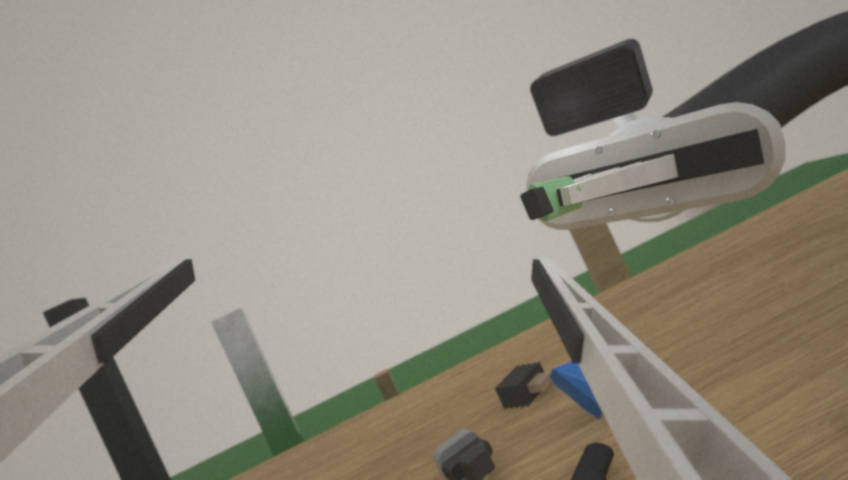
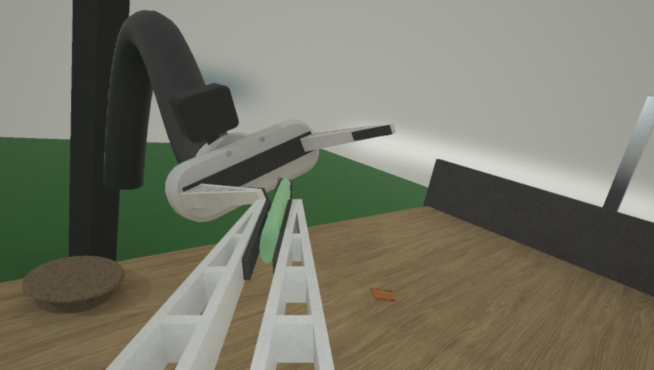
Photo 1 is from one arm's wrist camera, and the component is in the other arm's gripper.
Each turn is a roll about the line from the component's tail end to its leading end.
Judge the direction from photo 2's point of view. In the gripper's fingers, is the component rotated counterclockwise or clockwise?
Clockwise
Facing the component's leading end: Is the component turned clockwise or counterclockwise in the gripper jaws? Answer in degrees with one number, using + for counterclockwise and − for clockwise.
+11
